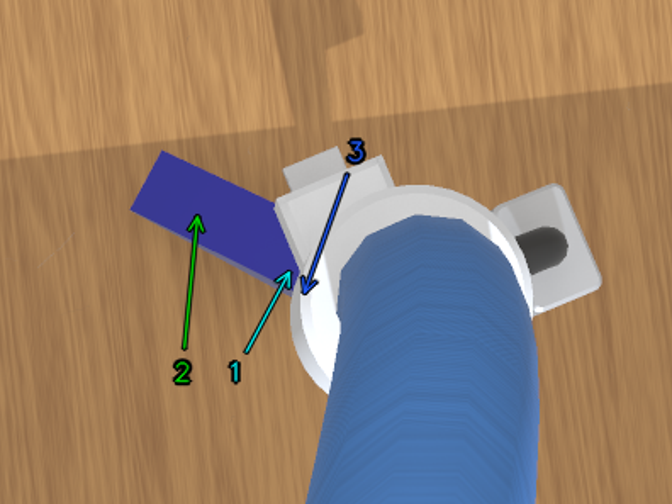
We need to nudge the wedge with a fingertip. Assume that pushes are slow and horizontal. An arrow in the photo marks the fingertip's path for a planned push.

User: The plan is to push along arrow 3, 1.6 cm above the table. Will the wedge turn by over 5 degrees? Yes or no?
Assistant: Yes
